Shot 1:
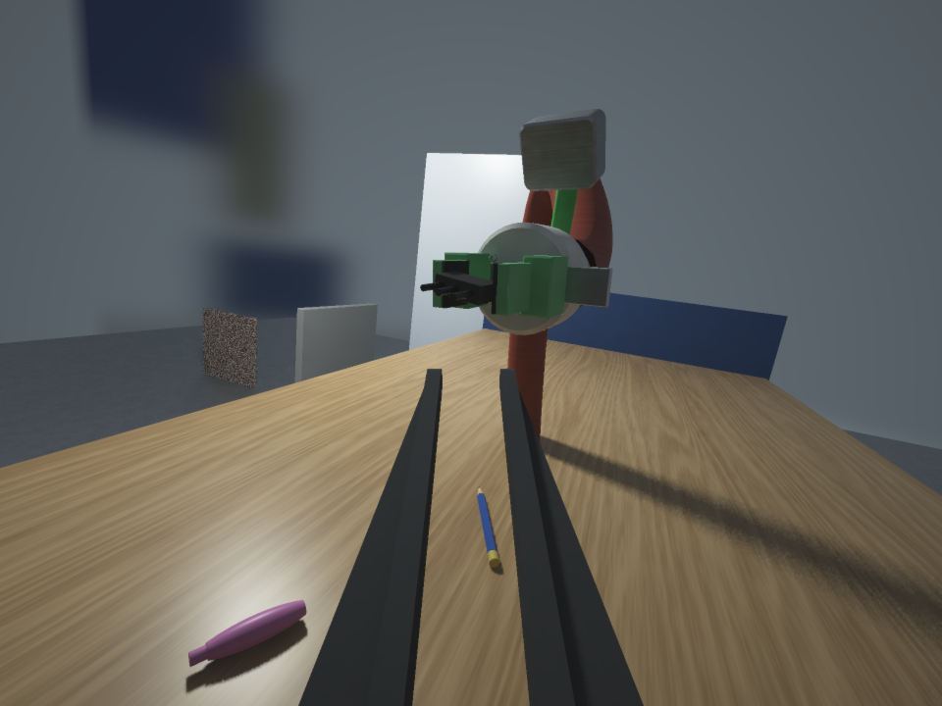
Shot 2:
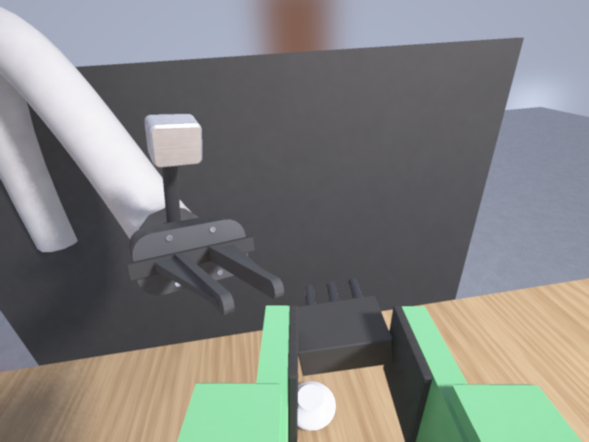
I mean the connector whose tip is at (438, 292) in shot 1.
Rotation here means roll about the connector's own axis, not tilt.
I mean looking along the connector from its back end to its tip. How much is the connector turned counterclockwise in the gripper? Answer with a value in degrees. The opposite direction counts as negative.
10
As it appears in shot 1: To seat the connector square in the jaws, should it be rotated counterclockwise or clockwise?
counterclockwise
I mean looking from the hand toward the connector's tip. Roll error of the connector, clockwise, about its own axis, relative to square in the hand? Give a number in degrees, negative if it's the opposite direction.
-10
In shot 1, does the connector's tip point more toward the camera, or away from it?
toward
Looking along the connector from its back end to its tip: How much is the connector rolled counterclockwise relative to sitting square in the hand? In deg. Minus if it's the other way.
10
